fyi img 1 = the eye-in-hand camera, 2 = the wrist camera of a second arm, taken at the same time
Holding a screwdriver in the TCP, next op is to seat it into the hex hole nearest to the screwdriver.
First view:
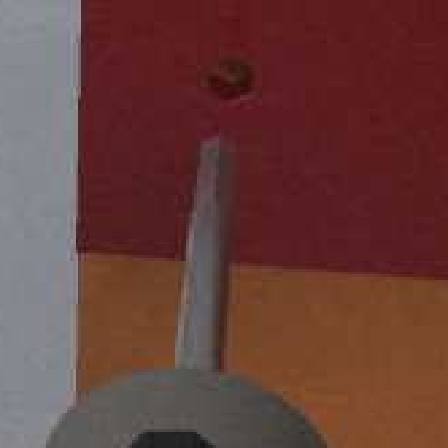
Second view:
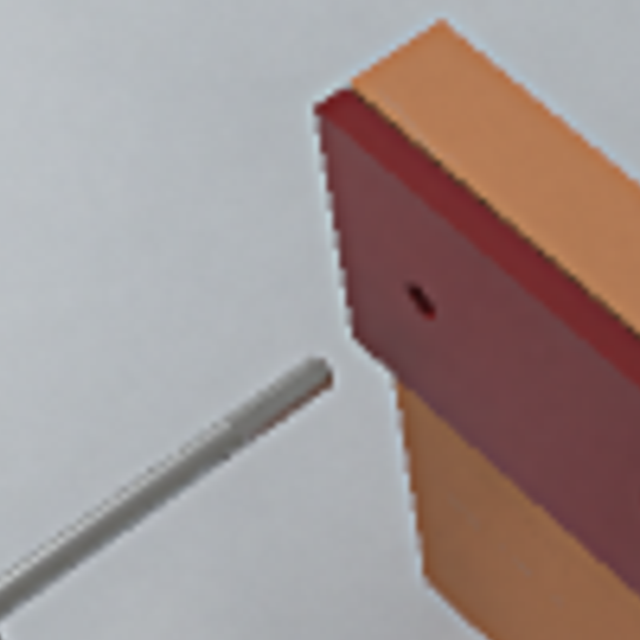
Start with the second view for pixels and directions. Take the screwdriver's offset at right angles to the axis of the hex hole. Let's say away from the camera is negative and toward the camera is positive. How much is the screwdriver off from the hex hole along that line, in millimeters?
-1 mm
